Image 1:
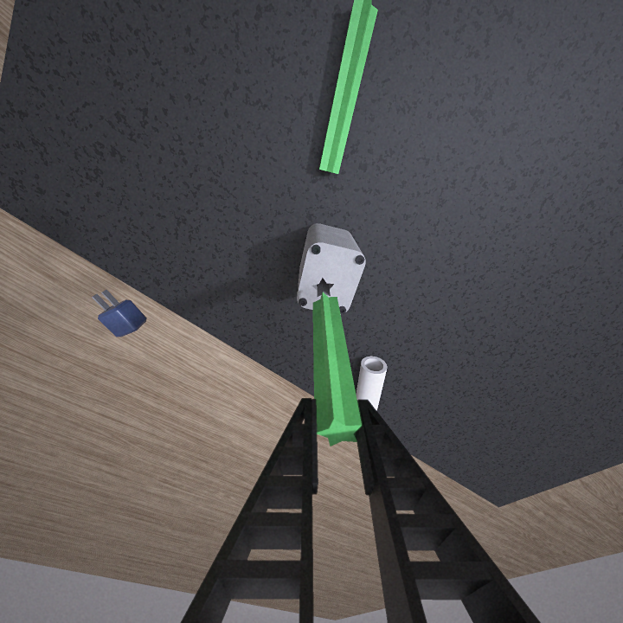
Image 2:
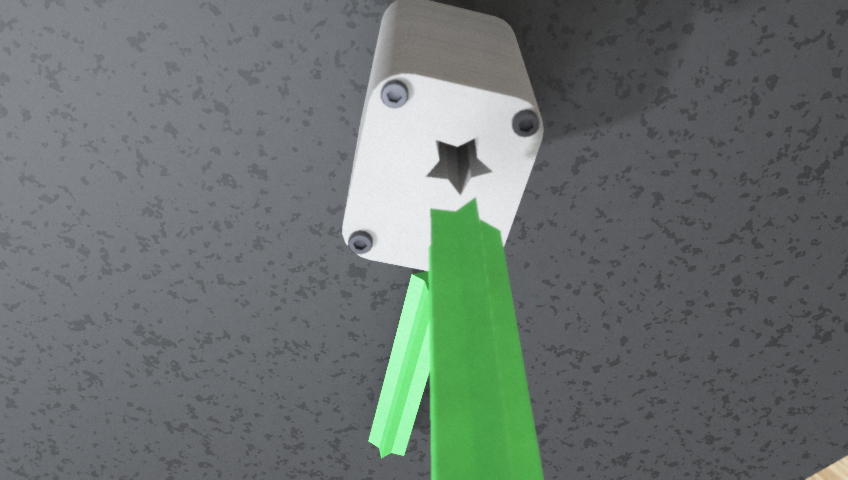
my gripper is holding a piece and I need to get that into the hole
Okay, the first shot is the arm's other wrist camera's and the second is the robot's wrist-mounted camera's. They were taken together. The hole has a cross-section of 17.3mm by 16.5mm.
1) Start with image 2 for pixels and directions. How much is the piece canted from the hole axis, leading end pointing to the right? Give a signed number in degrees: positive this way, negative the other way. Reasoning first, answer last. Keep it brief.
Leading end at (461, 229)
50 mm back along its center line: (474, 386)
If it were straight, that would be at (473, 390)
The difference has a component of 1.6 px to the right
At about 6.05 px/mm, that's 1.6 / 6.05 = 0.3 mm
Its rear end leans asin(0.3 / 50) = 0° that way
Final answer: 0
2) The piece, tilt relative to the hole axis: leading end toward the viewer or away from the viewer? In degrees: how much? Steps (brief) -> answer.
If it were straight, the piece would be seen about 32° from end-on
It's seen about 31° from end-on
Its rear end leans 32 - 31 = 1° toward the viewer, so its leading end points away from the viewer
Final answer: 1° away
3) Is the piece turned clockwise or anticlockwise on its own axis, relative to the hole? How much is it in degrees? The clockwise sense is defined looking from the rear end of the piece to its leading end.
11° anticlockwise
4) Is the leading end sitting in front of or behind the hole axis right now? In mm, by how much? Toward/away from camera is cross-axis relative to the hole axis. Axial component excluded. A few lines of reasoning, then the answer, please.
Image 2: leading end at (461, 229), hole at (458, 164)
Image 1: leading end at (325, 303), hole at (323, 288)
Let g be the gap along the axis, d the offset away from image 2's camera, and s the offset to the right in image 2
s ≈ -0.6 mm
In image 2 it looks 14.3 mm out along the axis: 0.46 g + 0.89 d = 14.3
In image 1 it looks 10.0 mm out along the axis: 0.43 g - 0.9 d - 0.02 s = 10.0
Solving: g = 27.3 mm, d = 2.0 mm
Final answer: 2.0 mm behind
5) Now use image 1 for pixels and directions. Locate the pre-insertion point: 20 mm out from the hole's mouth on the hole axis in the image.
(324, 300)
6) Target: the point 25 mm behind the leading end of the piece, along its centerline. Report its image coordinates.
(328, 324)
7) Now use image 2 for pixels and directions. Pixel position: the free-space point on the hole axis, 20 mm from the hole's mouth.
(461, 205)
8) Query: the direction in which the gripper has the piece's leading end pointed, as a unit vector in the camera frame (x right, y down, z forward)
[0.00, -0.53, 0.85]
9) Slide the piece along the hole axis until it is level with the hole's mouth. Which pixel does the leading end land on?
(456, 171)
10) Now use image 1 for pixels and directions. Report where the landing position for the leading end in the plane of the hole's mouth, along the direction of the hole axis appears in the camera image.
(323, 285)
